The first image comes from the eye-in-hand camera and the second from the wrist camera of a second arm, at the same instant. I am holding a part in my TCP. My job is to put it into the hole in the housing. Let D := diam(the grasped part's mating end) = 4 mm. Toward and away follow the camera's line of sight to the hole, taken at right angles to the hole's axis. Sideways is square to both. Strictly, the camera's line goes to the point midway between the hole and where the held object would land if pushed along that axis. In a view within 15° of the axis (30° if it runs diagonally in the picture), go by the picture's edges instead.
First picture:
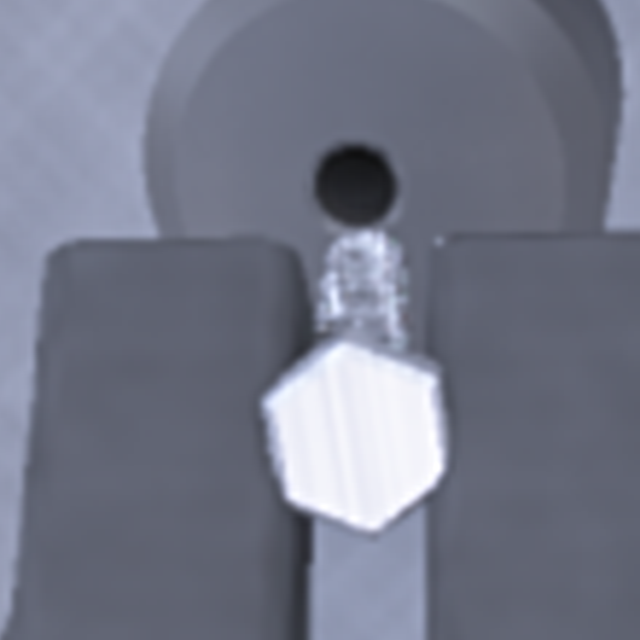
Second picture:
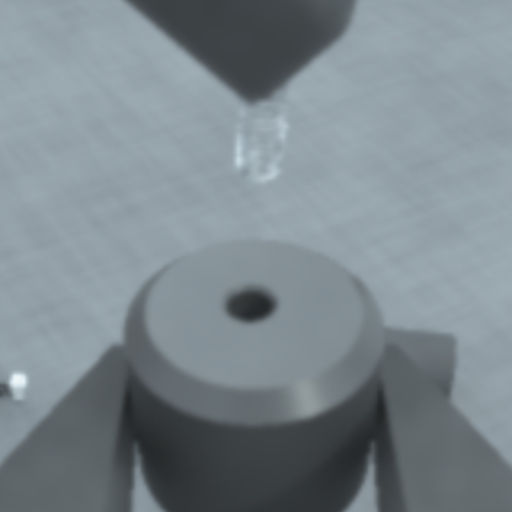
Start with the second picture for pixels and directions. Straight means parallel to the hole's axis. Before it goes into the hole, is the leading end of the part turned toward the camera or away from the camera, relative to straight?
away
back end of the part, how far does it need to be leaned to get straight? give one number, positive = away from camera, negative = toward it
+9.3°
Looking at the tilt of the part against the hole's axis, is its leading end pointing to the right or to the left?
Left
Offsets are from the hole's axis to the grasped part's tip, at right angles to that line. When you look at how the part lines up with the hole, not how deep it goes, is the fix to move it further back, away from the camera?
Yes
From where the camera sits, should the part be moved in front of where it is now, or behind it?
behind
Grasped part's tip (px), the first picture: (365, 270)
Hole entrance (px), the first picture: (354, 189)
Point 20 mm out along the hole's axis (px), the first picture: (292, 300)
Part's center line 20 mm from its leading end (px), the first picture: (361, 372)
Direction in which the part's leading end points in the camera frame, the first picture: [0.03, -0.07, 1.00]
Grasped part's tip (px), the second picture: (258, 167)
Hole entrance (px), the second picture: (249, 302)
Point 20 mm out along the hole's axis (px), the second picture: (248, 142)
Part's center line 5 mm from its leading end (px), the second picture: (262, 125)
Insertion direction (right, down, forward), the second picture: [0.00, 0.70, 0.72]
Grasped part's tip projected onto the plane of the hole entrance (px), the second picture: (257, 329)
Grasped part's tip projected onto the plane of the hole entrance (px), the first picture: (417, 161)
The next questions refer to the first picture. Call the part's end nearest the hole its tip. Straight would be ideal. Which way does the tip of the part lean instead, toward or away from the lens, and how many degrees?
Away from the lens, 9.3°
